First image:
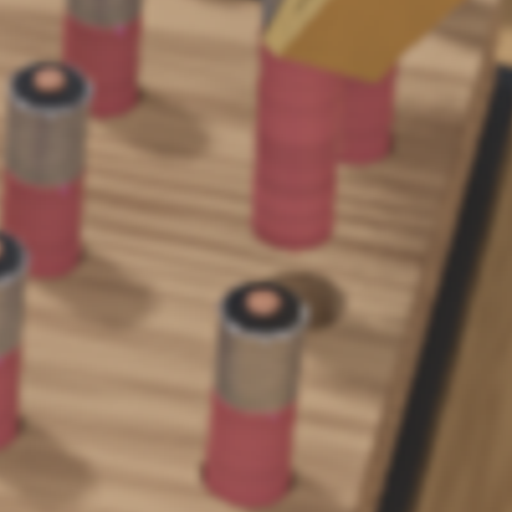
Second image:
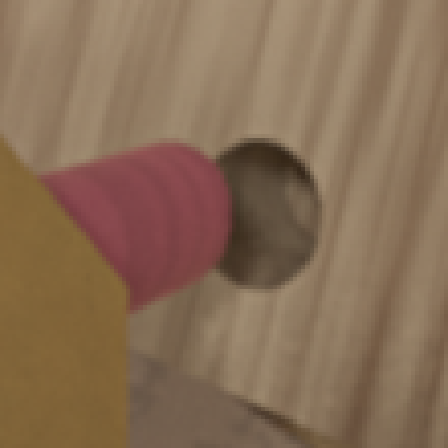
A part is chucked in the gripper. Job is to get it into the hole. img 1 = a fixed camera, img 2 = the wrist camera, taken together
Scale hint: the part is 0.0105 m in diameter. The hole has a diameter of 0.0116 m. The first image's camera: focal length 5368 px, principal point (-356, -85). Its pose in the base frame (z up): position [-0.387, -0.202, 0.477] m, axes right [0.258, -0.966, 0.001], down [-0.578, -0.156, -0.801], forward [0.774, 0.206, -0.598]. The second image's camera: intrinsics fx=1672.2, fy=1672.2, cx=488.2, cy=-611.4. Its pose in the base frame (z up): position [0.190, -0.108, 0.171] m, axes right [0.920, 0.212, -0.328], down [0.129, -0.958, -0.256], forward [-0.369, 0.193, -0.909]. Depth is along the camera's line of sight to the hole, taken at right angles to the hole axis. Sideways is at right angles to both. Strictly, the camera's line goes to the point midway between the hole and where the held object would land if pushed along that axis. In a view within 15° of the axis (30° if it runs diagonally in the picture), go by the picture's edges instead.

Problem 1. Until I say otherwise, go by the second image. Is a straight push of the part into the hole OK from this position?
Not yet. Swing the part's tail end 3 deg away from the camera, pivoting on its tip. Shift the part 2.4 mm down in the image. Then slide it straight in.
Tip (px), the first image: (291, 229)
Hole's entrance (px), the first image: (300, 300)
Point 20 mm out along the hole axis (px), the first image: (312, 178)
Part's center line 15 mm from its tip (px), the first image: (297, 131)
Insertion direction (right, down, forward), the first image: [0.00, 0.80, 0.60]
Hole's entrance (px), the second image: (258, 214)
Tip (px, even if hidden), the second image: (170, 213)
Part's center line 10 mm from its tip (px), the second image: (106, 237)
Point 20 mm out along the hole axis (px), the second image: (133, 267)
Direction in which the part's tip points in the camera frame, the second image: [0.28, 0.28, 0.92]
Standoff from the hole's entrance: 12.7 mm
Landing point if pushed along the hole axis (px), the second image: (246, 184)
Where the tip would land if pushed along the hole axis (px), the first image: (284, 306)
